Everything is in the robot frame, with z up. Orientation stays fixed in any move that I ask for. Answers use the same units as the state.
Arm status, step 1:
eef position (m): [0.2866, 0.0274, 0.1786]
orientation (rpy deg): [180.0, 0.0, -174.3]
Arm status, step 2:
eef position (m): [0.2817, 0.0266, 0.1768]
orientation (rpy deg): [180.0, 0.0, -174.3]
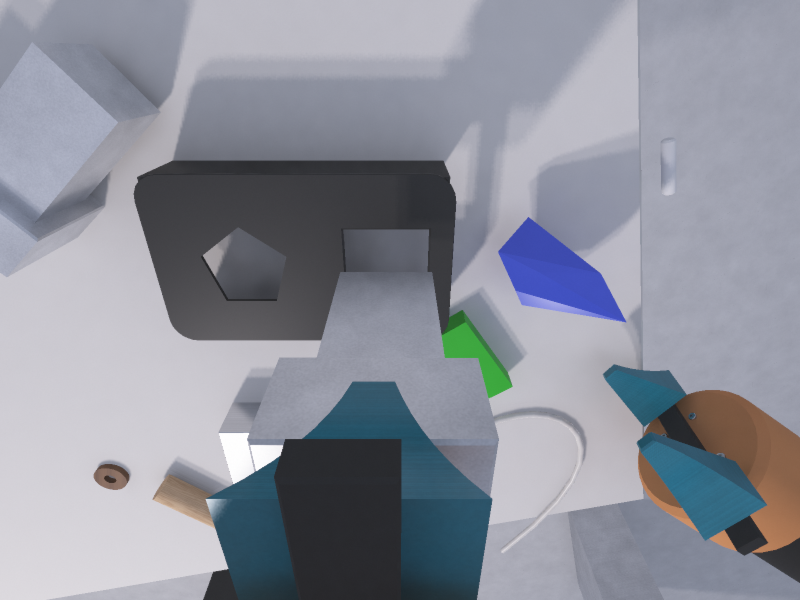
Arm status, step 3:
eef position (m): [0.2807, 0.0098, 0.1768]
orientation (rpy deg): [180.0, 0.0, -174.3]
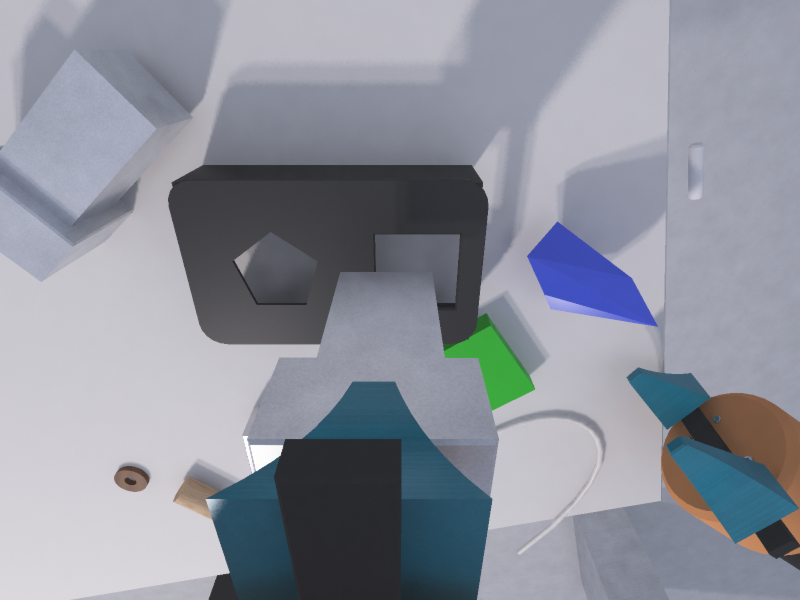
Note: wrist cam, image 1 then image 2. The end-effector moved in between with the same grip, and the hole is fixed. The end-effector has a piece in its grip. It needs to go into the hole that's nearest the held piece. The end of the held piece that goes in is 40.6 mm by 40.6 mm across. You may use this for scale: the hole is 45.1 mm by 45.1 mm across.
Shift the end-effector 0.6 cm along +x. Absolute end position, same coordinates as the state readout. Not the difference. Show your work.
Now at [0.2807, 0.0098, 0.1768]
Move by [0.0060, 0.0000, 0.0000]
x: 0.2807 + 0.0060 = 0.2867
y: 0.0098 + 0.0000 = 0.0098
z: 0.1768 + 0.0000 = 0.1768
So: [0.2867, 0.0098, 0.1768]
